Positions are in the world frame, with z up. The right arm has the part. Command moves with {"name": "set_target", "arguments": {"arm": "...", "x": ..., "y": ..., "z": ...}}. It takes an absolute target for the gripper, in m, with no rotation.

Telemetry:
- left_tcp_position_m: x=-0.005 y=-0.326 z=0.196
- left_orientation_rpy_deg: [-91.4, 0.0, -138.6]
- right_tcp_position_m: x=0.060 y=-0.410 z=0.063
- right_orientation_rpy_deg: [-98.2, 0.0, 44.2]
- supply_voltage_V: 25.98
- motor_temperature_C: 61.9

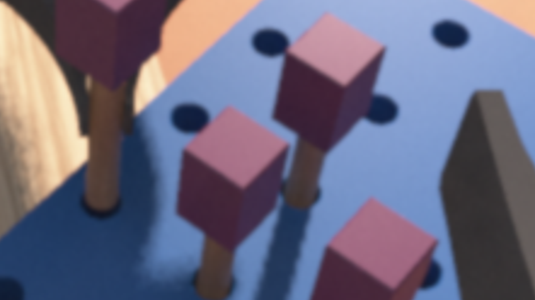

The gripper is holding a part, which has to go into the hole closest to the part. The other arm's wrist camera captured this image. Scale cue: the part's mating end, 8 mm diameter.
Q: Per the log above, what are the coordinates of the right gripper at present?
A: x=0.060 y=-0.410 z=0.063
